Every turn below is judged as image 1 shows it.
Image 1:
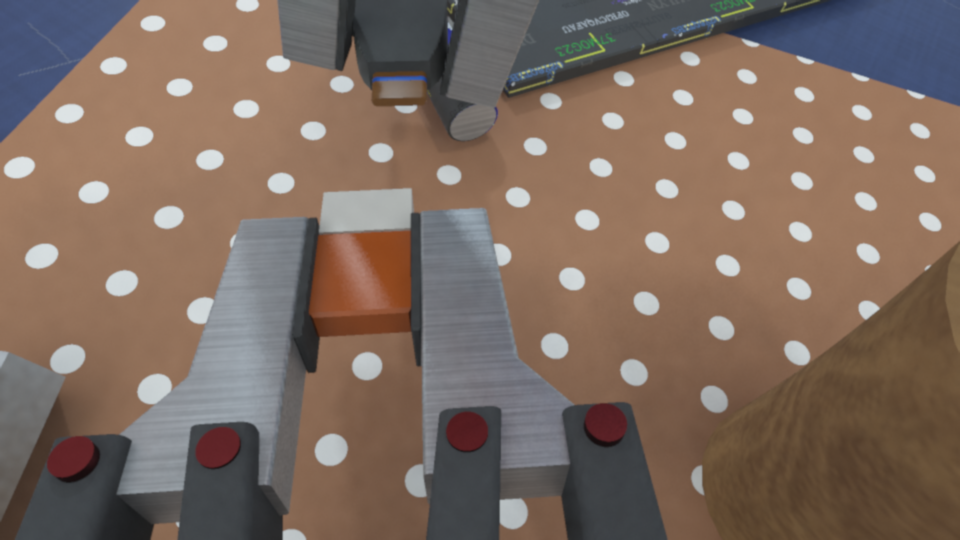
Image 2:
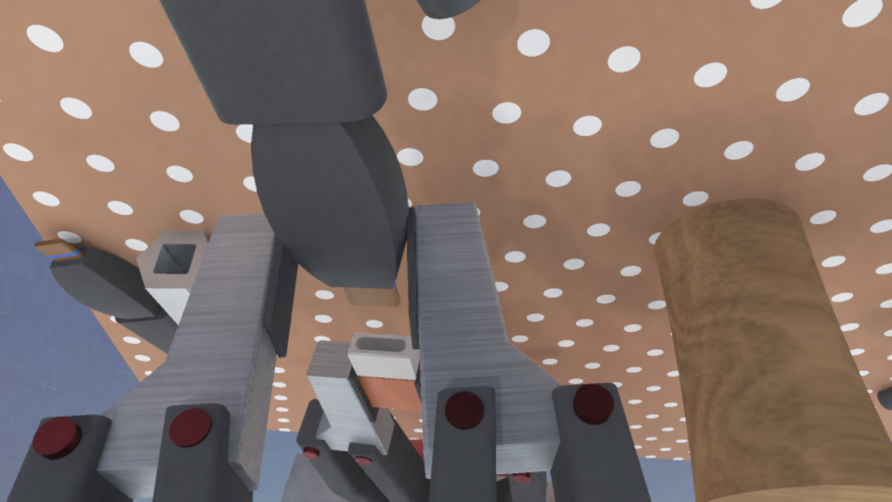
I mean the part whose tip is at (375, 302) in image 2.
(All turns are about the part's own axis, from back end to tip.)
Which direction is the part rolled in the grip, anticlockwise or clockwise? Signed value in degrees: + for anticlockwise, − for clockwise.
12
